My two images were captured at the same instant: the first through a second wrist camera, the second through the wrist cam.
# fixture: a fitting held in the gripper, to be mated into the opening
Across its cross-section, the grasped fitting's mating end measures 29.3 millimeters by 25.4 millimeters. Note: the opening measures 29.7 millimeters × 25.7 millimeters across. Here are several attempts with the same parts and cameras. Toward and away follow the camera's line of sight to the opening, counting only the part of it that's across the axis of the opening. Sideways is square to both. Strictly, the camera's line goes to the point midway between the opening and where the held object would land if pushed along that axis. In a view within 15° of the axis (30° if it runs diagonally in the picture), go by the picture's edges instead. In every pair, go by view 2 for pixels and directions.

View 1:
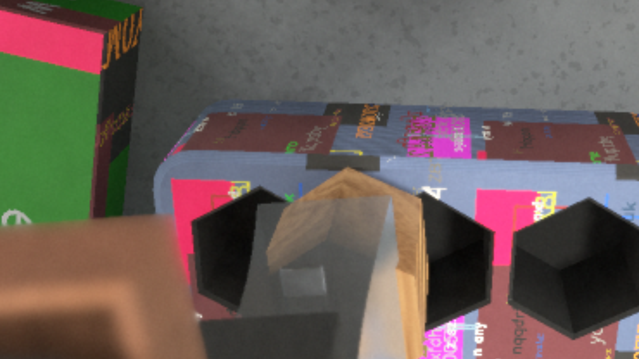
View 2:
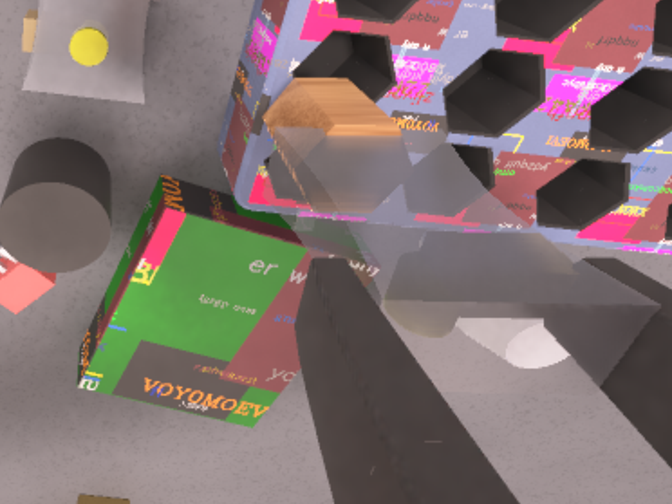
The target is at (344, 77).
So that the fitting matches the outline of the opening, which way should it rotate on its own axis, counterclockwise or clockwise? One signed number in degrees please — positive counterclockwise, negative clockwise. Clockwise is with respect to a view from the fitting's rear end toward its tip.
-6

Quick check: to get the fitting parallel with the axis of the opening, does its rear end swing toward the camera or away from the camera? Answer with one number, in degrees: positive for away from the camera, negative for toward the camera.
0

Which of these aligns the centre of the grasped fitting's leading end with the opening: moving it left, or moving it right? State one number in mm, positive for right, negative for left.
+14

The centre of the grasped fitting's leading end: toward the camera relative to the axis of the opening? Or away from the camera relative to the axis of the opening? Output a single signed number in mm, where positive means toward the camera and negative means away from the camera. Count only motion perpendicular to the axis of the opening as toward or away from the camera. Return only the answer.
-2

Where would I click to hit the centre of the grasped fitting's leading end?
(310, 115)

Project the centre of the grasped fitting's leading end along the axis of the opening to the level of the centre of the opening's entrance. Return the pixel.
(307, 112)

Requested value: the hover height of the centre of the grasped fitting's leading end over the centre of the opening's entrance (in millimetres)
2 mm

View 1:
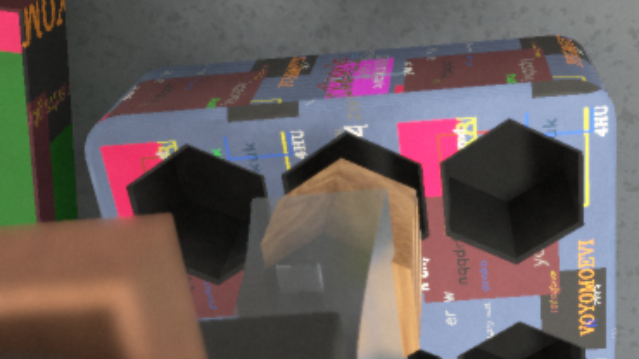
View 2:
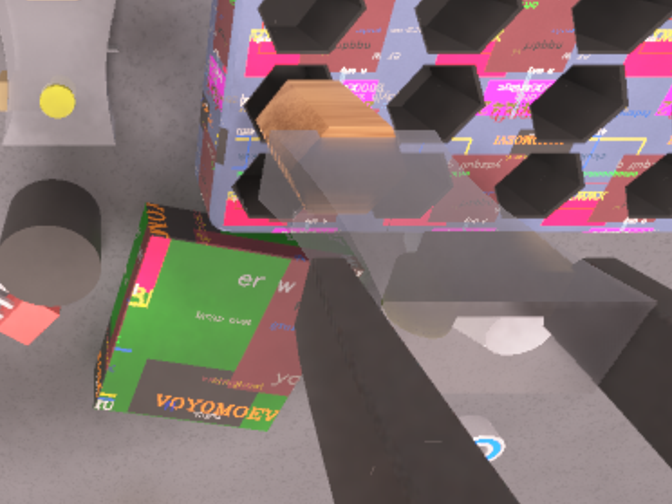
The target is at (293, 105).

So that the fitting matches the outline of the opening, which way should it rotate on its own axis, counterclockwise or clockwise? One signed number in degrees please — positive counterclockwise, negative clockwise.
0

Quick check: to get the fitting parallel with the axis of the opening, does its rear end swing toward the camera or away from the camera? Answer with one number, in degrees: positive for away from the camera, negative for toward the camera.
0

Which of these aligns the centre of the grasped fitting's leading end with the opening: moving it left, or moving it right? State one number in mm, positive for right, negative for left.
0

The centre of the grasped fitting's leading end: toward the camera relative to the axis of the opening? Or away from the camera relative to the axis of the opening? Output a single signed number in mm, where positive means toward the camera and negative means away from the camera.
0

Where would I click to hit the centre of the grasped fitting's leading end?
(303, 118)

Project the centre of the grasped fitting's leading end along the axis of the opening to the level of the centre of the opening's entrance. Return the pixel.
(293, 105)

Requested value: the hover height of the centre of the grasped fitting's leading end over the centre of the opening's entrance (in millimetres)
9 mm

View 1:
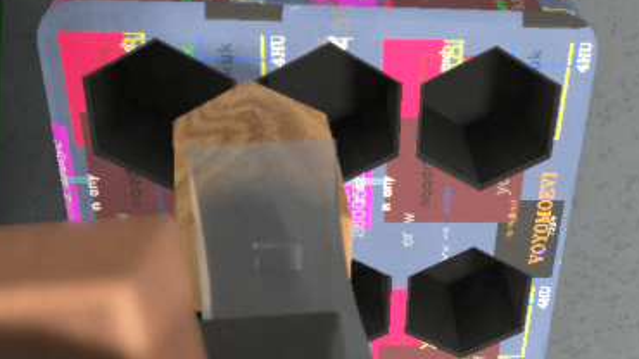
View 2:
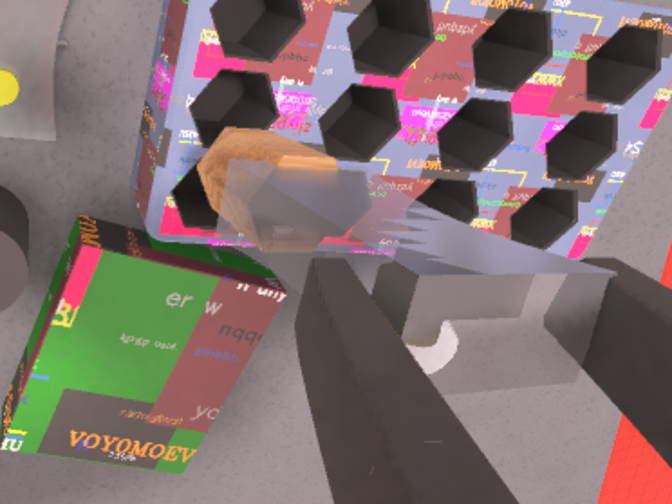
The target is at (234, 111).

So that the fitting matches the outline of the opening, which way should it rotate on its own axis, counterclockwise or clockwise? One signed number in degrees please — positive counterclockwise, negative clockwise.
0

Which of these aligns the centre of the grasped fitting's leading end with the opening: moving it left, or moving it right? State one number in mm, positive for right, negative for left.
+12

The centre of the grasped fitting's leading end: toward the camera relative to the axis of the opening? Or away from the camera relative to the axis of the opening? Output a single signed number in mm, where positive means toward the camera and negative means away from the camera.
-7

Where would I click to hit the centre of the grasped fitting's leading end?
(238, 167)

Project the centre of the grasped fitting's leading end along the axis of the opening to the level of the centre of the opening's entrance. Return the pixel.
(222, 149)

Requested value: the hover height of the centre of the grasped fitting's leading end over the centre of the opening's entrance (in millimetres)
14 mm
